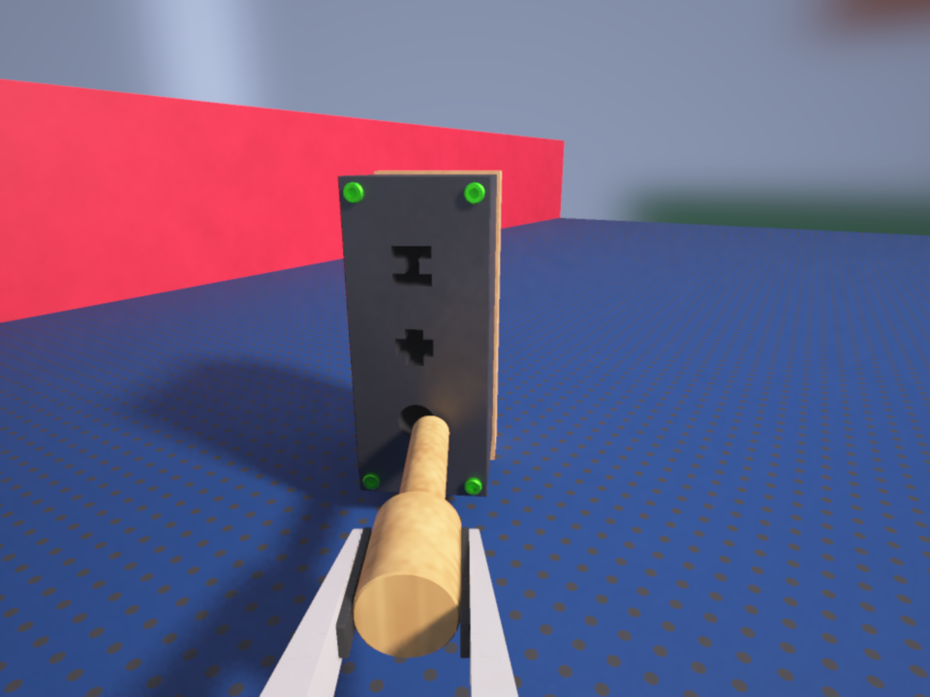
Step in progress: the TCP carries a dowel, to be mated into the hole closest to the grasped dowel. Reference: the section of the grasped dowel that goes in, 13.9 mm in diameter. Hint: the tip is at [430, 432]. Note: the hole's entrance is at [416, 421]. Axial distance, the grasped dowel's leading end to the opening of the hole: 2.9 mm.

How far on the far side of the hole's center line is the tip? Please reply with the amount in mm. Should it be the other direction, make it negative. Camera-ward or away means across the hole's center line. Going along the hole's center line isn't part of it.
0.9

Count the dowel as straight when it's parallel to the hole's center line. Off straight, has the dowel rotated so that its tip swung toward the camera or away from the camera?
Away from the camera

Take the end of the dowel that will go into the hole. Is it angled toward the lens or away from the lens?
Away from the lens

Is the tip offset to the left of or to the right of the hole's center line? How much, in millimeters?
6.3 mm right

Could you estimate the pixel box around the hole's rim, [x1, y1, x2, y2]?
[398, 404, 435, 438]

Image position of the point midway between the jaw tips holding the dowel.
[416, 540]

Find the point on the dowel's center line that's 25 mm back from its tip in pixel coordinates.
[426, 466]

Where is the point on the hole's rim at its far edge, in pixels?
[411, 437]

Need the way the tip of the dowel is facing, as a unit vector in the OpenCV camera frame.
[0.00, -0.31, 0.95]

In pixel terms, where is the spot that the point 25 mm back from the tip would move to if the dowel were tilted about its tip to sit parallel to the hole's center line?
[419, 467]

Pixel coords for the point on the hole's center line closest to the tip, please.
[415, 425]

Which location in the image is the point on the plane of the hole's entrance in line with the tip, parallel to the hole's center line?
[431, 429]

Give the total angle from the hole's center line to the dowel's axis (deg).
5
